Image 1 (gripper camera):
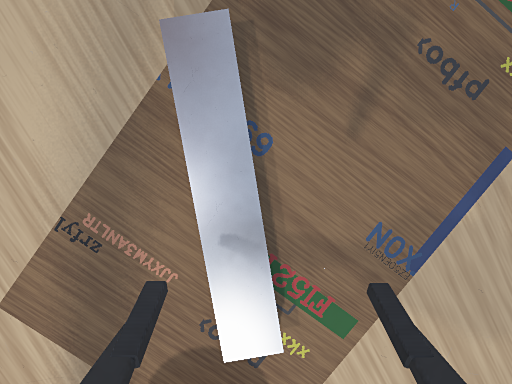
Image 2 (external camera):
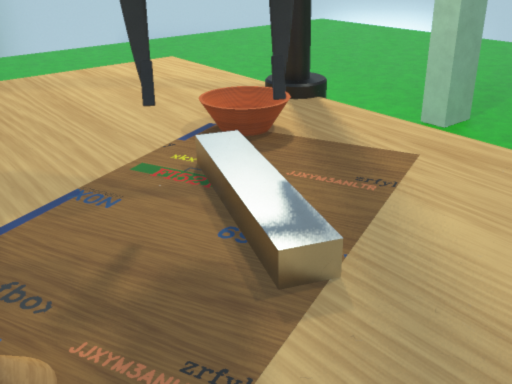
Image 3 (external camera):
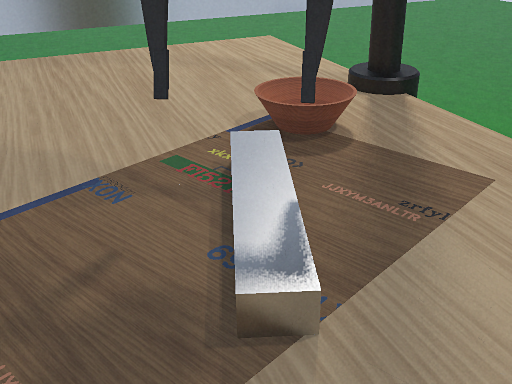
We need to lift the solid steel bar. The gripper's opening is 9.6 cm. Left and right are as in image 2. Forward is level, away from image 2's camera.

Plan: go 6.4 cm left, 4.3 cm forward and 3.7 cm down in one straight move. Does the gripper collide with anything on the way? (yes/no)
no
